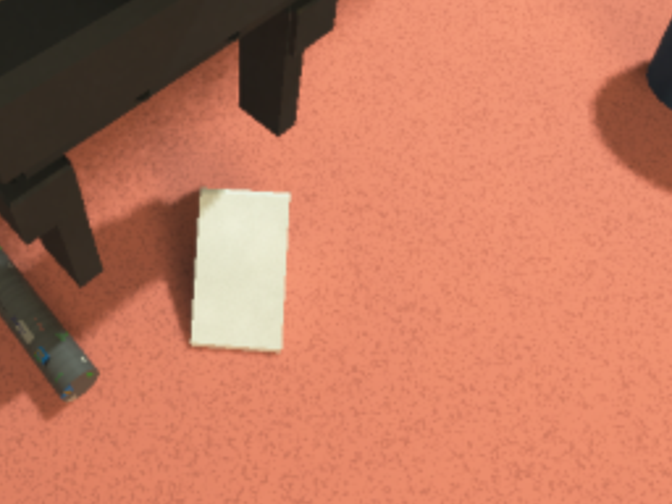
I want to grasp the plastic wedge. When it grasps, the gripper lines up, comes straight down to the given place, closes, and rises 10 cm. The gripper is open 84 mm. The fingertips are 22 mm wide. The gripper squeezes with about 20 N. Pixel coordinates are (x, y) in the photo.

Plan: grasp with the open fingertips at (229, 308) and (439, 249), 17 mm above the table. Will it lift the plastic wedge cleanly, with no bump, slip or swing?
No
